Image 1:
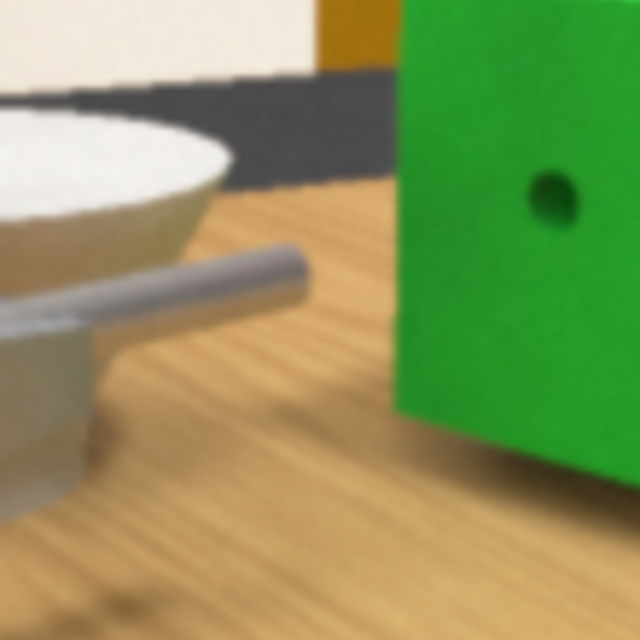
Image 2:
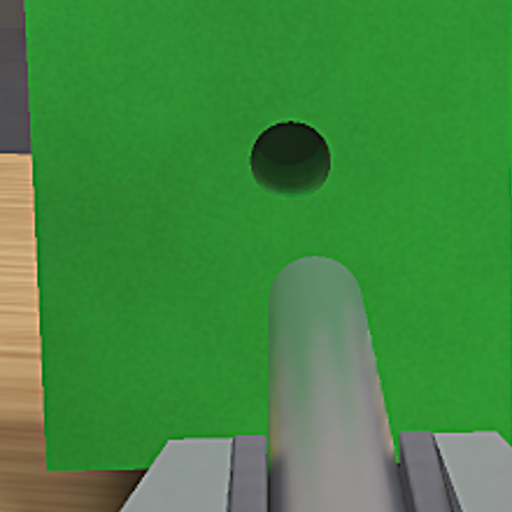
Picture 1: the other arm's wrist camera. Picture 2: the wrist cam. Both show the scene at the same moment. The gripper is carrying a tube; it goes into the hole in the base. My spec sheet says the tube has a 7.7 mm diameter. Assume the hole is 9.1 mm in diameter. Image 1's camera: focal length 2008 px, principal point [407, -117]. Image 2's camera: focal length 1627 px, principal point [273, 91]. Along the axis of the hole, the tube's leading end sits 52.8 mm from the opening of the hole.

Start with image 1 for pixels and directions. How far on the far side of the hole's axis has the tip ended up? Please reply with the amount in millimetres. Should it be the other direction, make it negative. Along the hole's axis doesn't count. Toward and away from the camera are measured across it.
-0.7
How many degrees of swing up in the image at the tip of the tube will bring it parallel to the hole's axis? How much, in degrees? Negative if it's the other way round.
0
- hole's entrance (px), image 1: [553, 202]
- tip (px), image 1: [289, 275]
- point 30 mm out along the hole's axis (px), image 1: [409, 233]
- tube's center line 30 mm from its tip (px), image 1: [91, 320]
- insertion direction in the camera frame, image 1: [0.67, -0.02, 0.75]
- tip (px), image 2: [315, 302]
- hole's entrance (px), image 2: [290, 161]
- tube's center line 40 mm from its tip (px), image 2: [335, 497]
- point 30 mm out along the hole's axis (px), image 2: [295, 221]
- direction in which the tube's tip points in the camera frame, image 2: [0.00, -0.15, 0.99]
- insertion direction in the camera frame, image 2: [0.00, -0.15, 0.99]
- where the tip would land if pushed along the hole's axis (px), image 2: [301, 173]
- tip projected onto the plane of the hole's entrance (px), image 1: [560, 214]
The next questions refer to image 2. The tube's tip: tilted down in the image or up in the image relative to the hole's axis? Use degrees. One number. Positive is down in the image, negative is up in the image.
0
